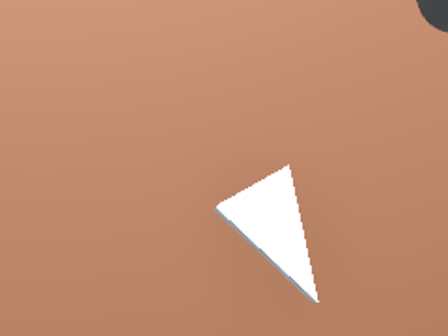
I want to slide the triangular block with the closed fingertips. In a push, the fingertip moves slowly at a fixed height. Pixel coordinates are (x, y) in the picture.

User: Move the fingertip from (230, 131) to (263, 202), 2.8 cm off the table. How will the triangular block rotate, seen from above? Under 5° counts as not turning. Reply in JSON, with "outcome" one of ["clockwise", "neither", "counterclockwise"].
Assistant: {"outcome": "neither"}

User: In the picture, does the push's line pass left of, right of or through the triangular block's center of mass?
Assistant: Through it

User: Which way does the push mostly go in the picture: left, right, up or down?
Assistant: down
